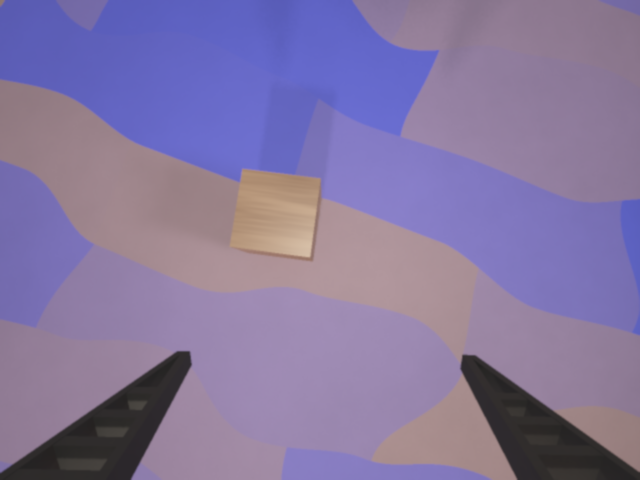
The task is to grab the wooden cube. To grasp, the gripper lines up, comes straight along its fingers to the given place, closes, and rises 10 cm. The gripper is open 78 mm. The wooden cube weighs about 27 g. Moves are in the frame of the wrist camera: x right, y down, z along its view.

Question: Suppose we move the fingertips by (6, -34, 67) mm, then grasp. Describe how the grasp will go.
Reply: A finger hits the wooden cube on the way in.

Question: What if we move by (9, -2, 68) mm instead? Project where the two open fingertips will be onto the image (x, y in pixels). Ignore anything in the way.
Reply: (261, 305) and (422, 307)

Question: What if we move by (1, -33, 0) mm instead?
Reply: (194, 244) and (464, 247)
